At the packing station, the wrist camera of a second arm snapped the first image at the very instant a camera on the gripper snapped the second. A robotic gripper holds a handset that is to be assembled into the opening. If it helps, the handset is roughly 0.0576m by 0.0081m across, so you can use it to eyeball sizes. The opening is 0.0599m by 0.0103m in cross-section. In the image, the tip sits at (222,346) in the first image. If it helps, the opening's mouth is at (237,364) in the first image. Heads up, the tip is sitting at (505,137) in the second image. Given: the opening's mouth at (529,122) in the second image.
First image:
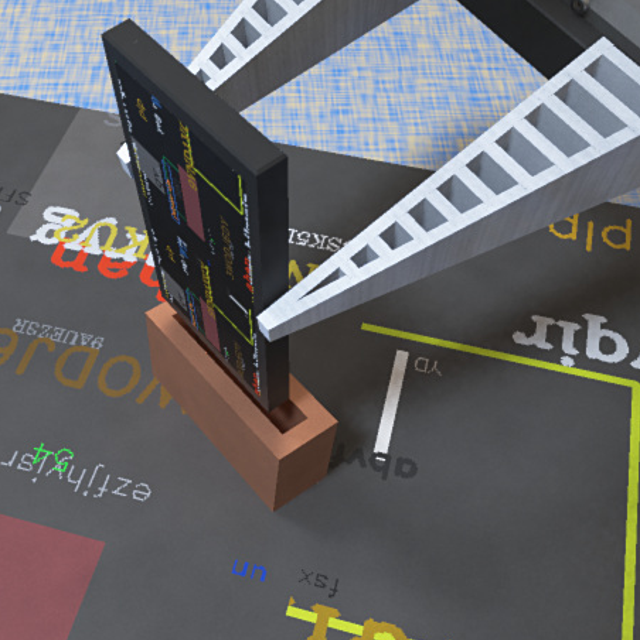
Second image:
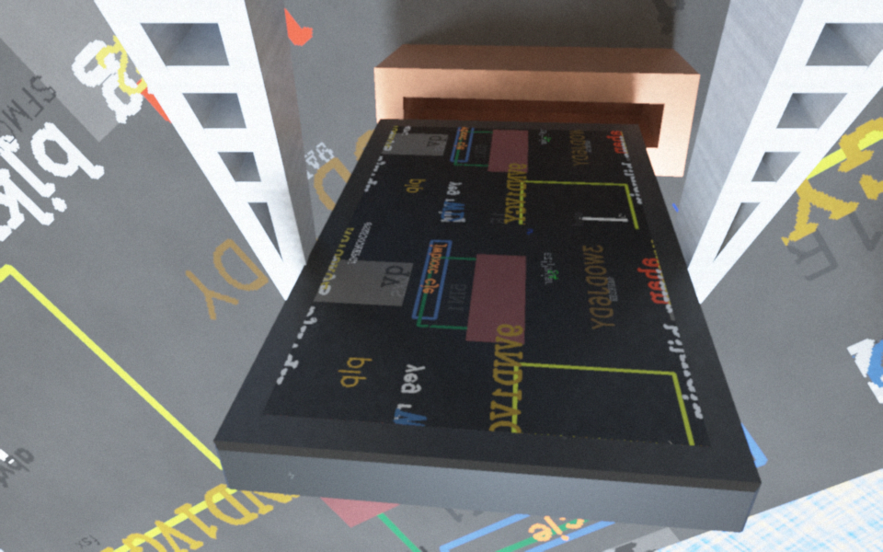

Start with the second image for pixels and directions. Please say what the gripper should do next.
Swing the handset's rear end 6° toward the camera, pivoting on its tip. Move the handset 5 mm right and 2 mm toward the camera. Then push it straight in.
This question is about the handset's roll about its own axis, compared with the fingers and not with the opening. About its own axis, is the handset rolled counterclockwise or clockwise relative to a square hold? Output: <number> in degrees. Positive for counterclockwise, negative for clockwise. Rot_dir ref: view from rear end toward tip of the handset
1
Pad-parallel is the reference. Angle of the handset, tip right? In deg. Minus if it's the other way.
7
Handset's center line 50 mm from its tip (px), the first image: (208,240)
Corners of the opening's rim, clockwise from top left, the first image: (171,315), (196,301), (308,418), (282,434)
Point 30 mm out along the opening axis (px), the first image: (238,301)
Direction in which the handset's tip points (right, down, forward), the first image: [0.09, 0.43, 0.90]
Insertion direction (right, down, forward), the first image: [0.02, 0.51, 0.86]
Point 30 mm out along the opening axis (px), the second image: (525,162)
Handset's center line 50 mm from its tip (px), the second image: (495,254)
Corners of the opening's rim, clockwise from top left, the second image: (402,96), (664,103), (658,148), (404,139)
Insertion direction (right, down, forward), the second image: [0.14, -0.46, 0.87]
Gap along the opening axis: 6 mm
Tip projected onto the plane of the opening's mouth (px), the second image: (507,130)
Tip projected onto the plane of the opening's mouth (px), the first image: (222,357)
